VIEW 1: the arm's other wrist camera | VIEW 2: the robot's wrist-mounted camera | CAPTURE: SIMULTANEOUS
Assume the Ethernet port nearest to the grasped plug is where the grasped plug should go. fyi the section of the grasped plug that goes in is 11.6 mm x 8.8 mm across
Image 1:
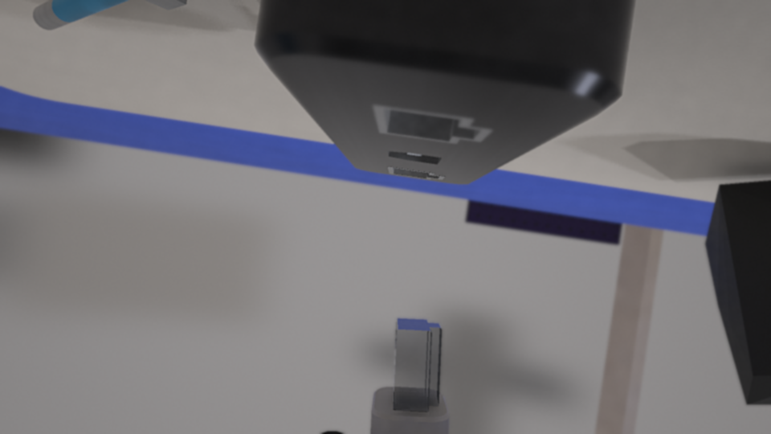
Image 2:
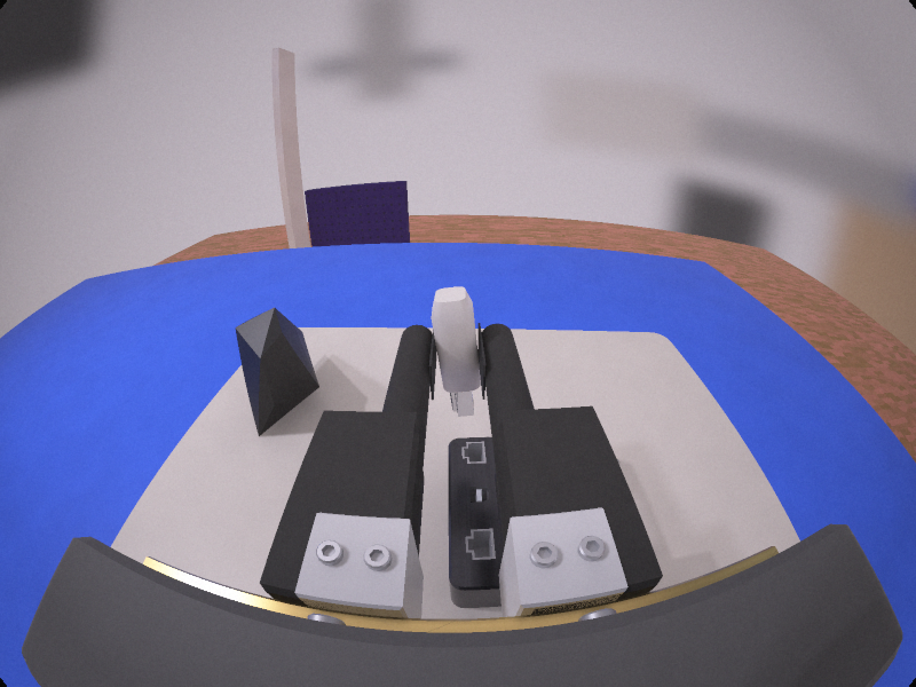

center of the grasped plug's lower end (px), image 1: (413, 324)
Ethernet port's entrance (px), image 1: (410, 173)
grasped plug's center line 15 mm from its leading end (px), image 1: (409, 400)
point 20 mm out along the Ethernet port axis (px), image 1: (395, 273)
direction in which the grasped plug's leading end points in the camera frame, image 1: [0.04, -1.00, 0.02]
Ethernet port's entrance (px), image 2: (475, 452)
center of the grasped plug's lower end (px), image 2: (465, 407)
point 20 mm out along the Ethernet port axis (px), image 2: (476, 422)
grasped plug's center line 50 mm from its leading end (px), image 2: (450, 299)
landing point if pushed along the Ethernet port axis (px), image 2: (465, 452)
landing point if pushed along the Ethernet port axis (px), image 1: (435, 176)
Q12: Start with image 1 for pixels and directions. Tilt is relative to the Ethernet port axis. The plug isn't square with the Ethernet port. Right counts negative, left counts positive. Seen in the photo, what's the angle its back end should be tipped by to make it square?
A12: 6°
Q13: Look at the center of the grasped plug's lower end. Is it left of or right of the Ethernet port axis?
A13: right
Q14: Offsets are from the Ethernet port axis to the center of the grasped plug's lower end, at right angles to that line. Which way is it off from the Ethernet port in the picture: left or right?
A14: Right
